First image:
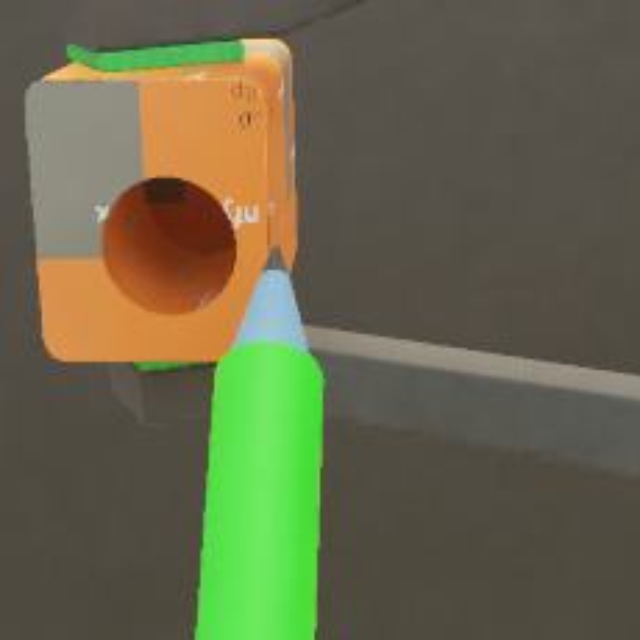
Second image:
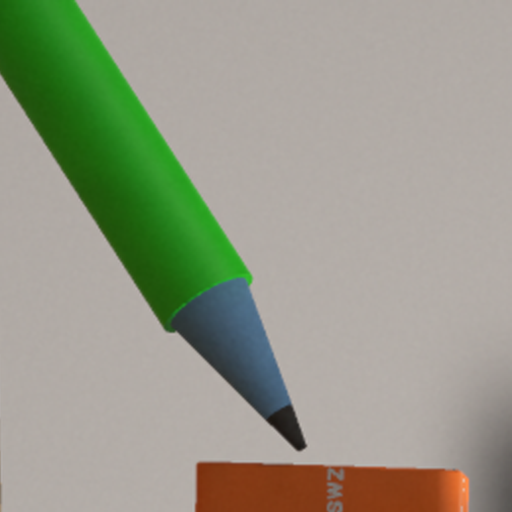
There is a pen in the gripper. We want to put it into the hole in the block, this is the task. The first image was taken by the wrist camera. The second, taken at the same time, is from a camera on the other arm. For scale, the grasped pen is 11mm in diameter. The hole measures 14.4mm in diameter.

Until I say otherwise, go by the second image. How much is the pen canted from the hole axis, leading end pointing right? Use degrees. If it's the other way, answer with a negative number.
34
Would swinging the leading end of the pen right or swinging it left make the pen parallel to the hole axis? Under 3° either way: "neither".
Left
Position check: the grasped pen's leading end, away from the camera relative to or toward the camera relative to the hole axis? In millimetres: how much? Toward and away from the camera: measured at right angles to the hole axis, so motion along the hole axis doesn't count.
Toward, 11.3 mm
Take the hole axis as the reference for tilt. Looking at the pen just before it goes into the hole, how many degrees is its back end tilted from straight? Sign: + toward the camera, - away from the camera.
-7°
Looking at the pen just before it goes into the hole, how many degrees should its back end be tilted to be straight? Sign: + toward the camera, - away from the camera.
+7°
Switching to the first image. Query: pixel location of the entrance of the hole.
(169, 247)
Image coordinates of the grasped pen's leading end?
(276, 249)
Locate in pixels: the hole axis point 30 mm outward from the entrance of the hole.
(138, 297)
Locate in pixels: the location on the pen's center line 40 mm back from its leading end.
(260, 547)
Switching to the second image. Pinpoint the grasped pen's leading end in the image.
(302, 449)
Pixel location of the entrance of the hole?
(318, 468)
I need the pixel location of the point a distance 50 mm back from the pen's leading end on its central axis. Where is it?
(48, 53)
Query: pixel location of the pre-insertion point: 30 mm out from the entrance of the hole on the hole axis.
(325, 204)
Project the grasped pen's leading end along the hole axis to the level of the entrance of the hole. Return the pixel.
(302, 464)
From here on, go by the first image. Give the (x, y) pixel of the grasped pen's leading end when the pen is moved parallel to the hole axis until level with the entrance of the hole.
(276, 247)
